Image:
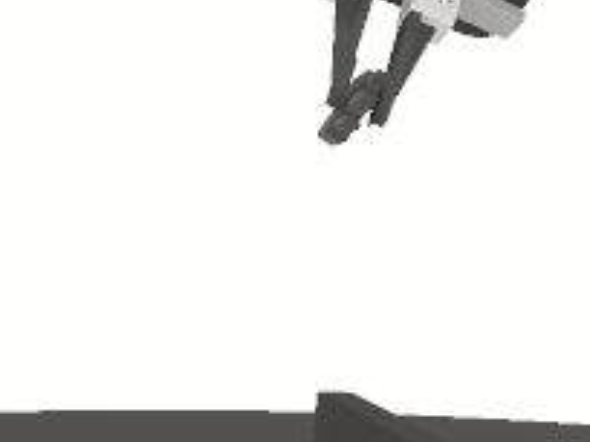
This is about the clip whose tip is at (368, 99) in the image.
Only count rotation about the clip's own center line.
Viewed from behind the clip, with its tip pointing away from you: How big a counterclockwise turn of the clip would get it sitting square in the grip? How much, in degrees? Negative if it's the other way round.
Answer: -13
